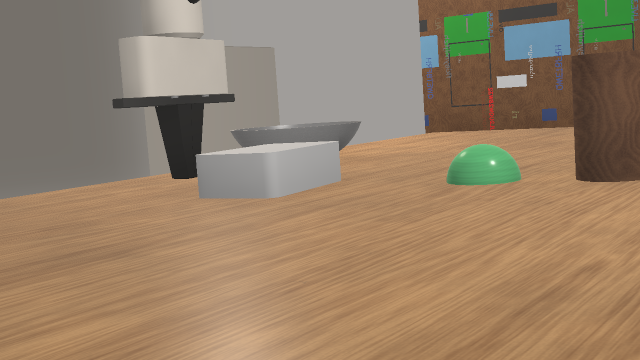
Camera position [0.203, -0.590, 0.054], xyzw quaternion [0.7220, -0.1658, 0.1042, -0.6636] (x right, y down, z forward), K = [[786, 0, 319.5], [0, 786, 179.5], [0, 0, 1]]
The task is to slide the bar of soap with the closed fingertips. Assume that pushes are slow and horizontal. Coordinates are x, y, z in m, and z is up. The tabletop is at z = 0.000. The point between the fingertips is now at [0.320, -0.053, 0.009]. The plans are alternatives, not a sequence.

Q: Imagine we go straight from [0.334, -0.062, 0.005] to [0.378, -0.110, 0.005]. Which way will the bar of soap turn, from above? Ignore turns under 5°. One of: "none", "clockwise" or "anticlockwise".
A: none

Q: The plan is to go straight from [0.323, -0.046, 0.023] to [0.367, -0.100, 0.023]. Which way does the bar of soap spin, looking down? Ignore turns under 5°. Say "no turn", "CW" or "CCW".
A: no turn

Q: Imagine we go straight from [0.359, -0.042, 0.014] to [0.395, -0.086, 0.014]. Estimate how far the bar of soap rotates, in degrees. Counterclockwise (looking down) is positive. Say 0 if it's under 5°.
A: -37

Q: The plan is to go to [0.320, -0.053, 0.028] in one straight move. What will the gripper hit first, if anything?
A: Nothing

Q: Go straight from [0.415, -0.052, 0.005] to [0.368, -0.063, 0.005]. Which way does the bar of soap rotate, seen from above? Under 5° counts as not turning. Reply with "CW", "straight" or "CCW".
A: CCW

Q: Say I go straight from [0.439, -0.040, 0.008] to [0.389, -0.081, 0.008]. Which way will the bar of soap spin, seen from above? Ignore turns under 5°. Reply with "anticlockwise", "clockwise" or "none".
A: none

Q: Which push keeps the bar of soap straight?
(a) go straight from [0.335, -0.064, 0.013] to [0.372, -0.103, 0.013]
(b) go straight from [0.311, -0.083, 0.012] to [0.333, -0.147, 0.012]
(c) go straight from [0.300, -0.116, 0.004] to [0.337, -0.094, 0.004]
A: (a)

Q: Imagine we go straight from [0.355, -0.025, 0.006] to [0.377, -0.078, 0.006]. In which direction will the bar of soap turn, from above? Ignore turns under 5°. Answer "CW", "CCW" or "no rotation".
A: CW

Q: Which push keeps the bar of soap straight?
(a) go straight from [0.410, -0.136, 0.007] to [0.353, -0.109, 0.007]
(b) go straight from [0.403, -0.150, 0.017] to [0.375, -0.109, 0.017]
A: (b)

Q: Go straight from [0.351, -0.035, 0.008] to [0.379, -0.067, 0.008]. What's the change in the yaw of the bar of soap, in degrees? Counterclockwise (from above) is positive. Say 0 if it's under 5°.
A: -16
